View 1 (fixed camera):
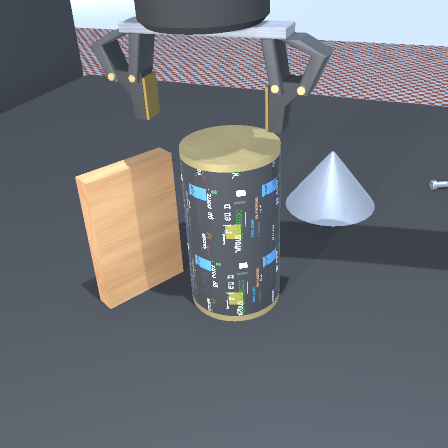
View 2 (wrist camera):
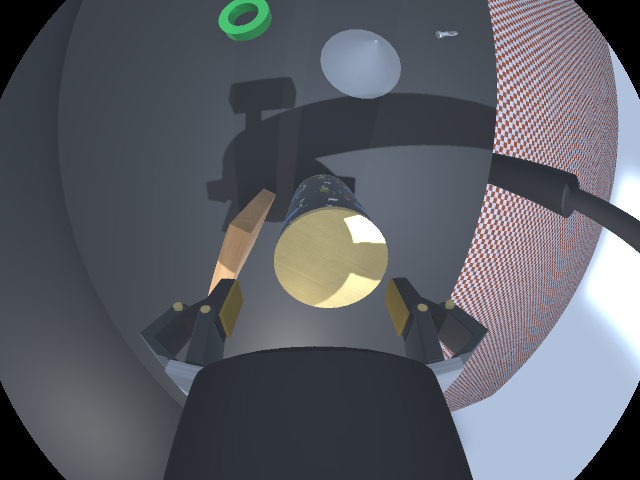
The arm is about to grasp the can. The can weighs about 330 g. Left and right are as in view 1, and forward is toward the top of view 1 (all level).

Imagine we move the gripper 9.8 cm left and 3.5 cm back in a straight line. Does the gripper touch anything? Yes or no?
No
